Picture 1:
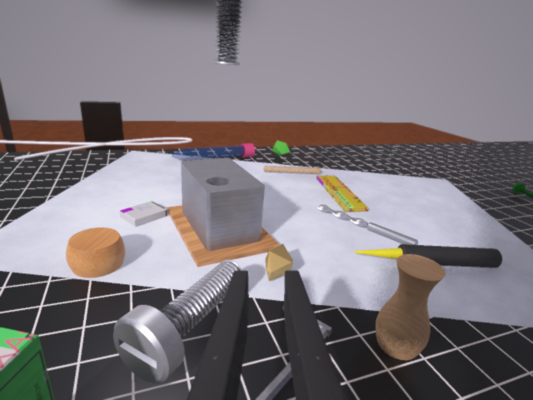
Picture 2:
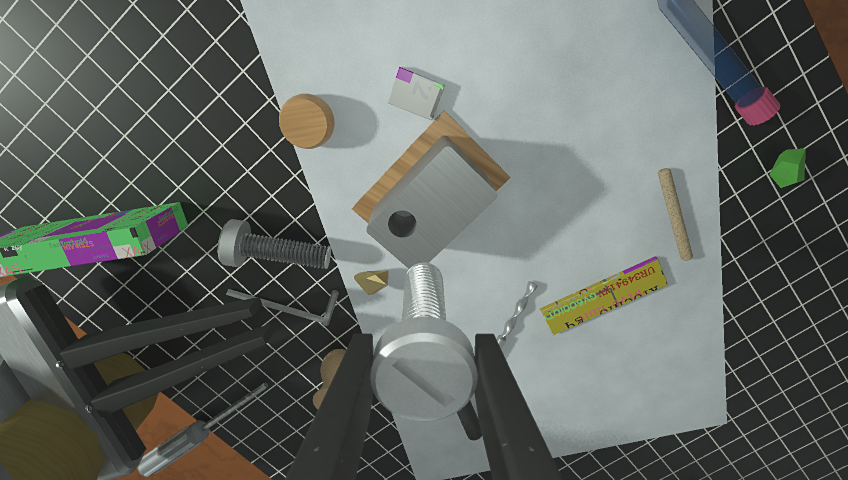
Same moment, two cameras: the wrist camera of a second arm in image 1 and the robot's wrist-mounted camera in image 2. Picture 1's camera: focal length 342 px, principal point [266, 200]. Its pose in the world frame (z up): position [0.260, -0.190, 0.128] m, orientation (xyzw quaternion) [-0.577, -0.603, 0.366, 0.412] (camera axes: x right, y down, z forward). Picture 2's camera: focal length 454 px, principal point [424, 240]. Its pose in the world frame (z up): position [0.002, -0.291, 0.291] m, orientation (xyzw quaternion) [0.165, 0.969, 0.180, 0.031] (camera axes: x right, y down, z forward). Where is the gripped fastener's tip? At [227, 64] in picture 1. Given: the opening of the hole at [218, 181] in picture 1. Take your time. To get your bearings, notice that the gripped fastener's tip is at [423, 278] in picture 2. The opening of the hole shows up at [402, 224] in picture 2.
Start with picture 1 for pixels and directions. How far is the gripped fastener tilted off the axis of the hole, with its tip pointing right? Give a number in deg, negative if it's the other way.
0
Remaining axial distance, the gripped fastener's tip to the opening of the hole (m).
0.0737 m
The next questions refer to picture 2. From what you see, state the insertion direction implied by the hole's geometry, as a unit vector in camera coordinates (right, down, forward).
[0.00, -0.36, 0.93]
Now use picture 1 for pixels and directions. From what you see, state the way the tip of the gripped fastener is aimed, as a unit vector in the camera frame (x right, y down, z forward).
[-0.07, 0.92, 0.39]
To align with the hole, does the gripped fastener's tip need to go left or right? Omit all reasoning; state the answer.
left
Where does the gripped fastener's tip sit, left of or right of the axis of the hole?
right
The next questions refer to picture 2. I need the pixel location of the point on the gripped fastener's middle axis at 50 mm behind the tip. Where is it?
[423, 348]
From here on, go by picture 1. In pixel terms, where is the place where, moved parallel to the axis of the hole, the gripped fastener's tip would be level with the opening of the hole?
[224, 175]
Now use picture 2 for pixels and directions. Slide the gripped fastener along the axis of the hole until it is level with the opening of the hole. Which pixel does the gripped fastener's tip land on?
[424, 222]
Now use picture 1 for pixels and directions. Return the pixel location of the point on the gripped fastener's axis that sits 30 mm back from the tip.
[228, 9]
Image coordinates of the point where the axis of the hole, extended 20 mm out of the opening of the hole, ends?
[218, 152]
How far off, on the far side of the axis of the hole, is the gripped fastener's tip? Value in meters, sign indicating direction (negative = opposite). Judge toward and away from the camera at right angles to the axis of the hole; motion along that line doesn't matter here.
0.0117
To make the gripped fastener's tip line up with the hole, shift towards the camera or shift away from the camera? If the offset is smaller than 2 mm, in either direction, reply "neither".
towards
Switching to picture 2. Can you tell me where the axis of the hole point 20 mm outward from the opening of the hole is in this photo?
[400, 236]
